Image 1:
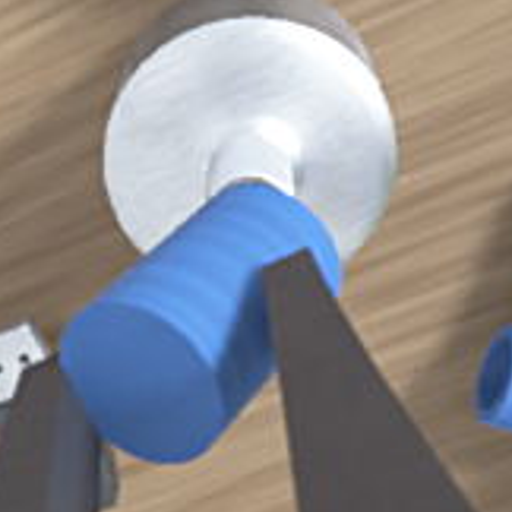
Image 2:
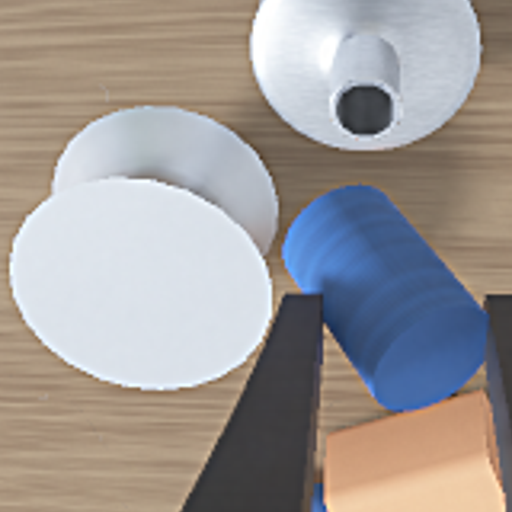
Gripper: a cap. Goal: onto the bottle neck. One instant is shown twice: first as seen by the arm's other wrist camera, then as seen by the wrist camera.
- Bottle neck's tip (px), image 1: (250, 218)
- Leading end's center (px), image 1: (266, 257)
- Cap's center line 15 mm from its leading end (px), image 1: (199, 324)
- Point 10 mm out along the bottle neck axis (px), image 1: (251, 247)
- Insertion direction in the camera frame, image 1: [0.09, -0.40, 0.91]
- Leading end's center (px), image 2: (339, 235)
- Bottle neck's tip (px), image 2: (365, 110)
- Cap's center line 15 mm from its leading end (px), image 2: (389, 301)
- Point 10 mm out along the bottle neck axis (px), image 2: (365, 141)
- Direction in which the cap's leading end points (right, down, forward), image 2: [-0.45, -0.61, 0.65]
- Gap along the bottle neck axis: 28.2 mm
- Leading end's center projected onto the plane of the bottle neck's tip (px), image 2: (343, 136)
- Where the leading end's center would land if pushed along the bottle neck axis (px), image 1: (261, 174)

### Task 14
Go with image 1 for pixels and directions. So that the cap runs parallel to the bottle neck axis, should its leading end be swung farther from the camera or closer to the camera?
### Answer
Farther

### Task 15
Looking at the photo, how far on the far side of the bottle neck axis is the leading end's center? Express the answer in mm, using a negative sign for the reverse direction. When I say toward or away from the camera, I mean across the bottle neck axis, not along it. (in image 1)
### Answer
-5.9

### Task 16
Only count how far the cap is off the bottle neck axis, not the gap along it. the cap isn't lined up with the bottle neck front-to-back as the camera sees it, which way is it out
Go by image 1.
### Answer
forward, toward the camera

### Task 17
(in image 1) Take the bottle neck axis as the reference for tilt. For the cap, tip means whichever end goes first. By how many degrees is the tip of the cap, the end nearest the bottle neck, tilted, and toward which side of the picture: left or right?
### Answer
28° to the right

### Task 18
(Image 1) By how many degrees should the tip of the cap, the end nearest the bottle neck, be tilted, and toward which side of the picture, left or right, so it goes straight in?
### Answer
28° to the left
